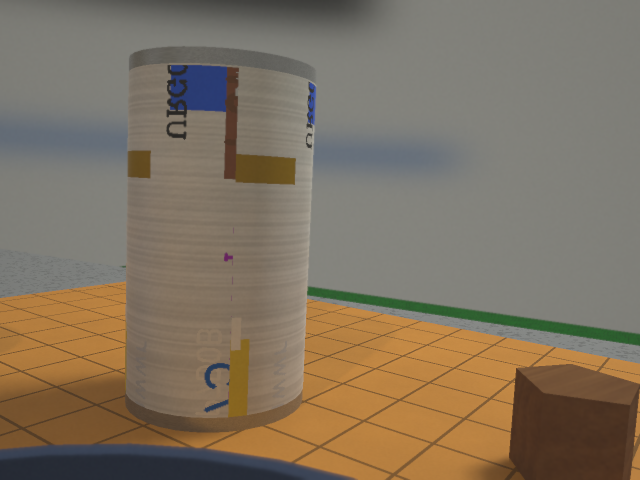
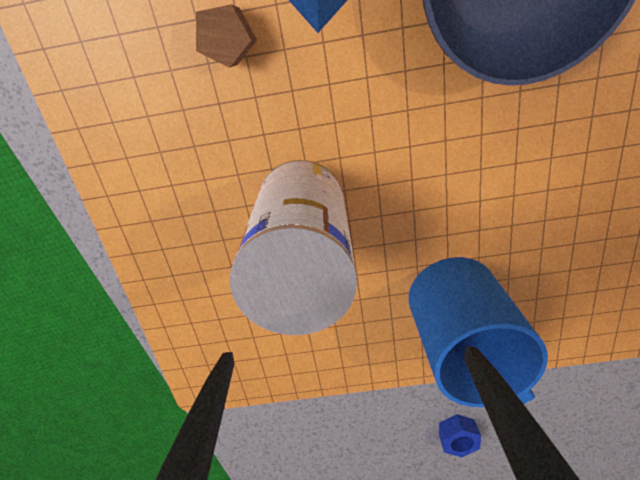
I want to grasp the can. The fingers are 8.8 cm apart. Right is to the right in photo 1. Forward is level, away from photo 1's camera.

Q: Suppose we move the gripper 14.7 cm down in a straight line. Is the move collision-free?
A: No.
